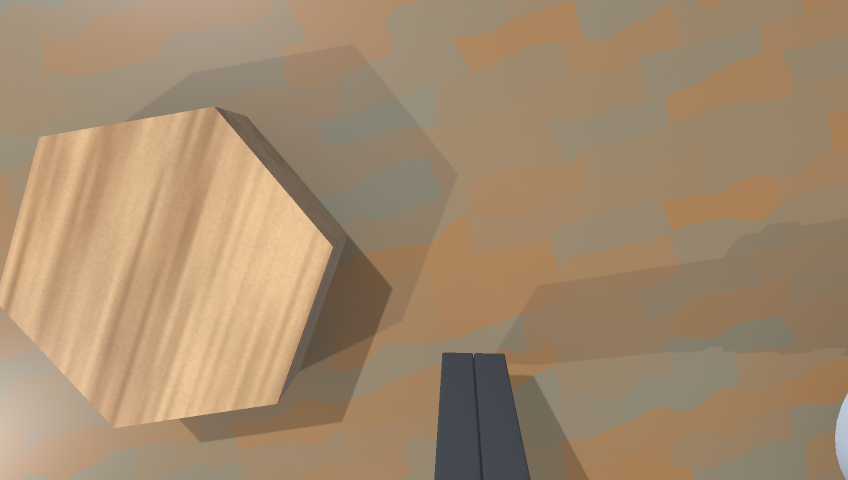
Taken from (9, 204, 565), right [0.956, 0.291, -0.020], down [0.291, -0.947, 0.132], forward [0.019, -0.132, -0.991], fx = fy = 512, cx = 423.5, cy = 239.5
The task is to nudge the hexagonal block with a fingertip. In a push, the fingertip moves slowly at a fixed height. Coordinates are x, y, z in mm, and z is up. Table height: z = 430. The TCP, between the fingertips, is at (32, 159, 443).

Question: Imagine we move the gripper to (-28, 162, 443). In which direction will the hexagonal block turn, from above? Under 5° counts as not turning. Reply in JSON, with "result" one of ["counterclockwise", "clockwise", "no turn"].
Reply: {"result": "no turn"}
